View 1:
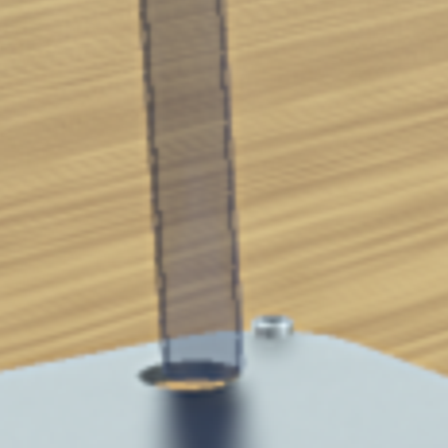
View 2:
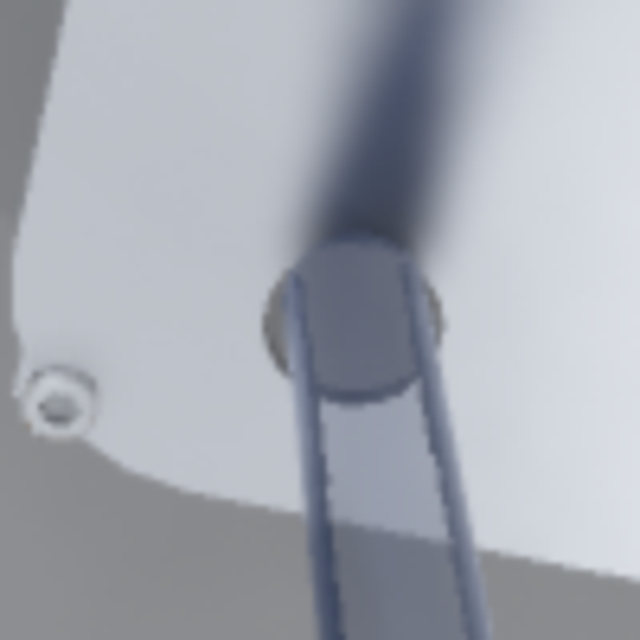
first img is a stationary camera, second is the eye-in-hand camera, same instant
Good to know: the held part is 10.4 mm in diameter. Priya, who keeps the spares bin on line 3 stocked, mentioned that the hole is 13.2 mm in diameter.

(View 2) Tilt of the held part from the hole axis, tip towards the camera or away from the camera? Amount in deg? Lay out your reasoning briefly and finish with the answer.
If it were straight, the held part would be seen about 26° from end-on
It's seen about 22° from end-on
Its rear end leans 26 - 22 = 4° towards the camera, so its tip points away from the camera
Final answer: Away, 4 deg
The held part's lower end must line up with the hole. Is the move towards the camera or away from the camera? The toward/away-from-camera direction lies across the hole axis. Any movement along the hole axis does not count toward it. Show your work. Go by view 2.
View 2: tip at x=354, y=300, hole at x=353, y=325
View 1: tip at x=203, y=368, hole at x=189, y=374
Let g be the gap along the axis, d the offset away from view 2's camera, and s the offset to the right in view 2
s ≈ -0.1 mm
In view 2 it looks -1.9 mm out along the axis: 0.44 g + 0.9 d = -1.9
In view 1 it looks 0.8 mm out along the axis: 0.96 g + 0.21 d - 0.17 s = 0.8
Solving: g = 1.4 mm, d = -2.8 mm
Final answer: Away
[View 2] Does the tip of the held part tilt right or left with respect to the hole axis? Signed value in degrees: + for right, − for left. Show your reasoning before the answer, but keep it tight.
Tip at x=354, y=300
30 mm back along its center line: x=380, y=470
If it were straight, that would be at x=338, y=496
The difference has a component of 40.0 px right
At about 15.33 px/mm, that's 40.0 / 15.33 = 2.6 mm
Its rear end leans asin(2.6 / 30) = 5° that way, so its tip points left
Final answer: -5
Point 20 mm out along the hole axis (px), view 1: x=184, y=218
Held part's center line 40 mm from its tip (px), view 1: x=185, y=58
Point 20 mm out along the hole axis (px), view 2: x=342, y=452
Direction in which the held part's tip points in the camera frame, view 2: [-0.18, -0.32, 0.93]
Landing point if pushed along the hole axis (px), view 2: x=355, y=292
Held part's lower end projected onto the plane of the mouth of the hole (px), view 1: x=203, y=378
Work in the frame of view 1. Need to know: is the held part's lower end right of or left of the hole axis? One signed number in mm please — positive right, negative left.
1.8
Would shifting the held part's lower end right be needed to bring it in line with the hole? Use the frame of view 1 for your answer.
No
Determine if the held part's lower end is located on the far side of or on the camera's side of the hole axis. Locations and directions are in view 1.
Camera's side
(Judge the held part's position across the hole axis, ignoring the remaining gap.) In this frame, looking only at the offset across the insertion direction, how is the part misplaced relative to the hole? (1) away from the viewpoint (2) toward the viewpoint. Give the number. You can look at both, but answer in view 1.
2
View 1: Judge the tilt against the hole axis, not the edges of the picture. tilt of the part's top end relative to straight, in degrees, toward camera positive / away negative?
+6°
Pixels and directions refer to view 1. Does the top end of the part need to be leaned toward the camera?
No
